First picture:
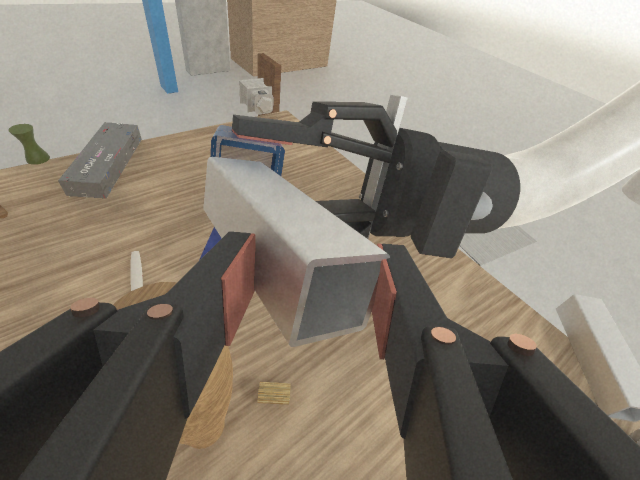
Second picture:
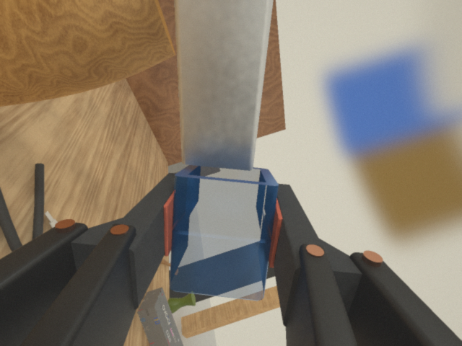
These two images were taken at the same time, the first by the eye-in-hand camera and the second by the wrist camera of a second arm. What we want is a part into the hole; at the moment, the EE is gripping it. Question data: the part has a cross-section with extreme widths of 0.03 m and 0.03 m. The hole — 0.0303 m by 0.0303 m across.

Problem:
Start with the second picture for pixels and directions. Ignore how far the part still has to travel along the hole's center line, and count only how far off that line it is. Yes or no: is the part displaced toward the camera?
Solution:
No

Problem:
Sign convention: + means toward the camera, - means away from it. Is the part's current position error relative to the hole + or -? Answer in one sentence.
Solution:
The error is -.

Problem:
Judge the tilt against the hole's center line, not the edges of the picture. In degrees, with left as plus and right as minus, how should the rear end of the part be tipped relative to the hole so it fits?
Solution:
-2°

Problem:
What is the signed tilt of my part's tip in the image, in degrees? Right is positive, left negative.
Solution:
2°

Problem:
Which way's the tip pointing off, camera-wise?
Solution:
Away from the camera.

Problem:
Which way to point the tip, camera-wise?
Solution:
Toward the camera.

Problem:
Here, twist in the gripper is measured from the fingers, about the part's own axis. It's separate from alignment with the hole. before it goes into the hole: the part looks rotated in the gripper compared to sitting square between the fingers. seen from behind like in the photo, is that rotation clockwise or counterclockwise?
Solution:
clockwise

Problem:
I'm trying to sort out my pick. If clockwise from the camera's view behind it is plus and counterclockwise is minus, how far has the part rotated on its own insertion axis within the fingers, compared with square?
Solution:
11°

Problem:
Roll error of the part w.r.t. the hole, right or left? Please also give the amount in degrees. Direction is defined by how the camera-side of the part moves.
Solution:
left, 1°
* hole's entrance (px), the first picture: (246, 176)
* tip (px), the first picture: (233, 186)
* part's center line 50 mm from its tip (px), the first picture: (269, 224)
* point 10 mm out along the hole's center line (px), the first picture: (246, 181)
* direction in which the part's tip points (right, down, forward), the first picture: [-0.50, -0.44, 0.74]
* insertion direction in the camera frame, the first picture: [-0.21, -0.43, 0.88]
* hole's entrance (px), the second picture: (228, 171)
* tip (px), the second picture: (221, 152)
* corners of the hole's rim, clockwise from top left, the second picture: (187, 174), (201, 163), (260, 169), (266, 182)
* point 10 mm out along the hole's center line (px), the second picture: (230, 149)
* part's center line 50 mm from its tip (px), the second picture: (226, 27)
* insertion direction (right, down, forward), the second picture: [-0.09, 0.98, 0.18]
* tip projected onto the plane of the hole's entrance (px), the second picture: (220, 168)
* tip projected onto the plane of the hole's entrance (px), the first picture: (234, 182)

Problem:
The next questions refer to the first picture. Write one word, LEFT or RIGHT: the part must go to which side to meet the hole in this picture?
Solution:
RIGHT

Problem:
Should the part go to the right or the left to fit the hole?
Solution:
It should go to the right.
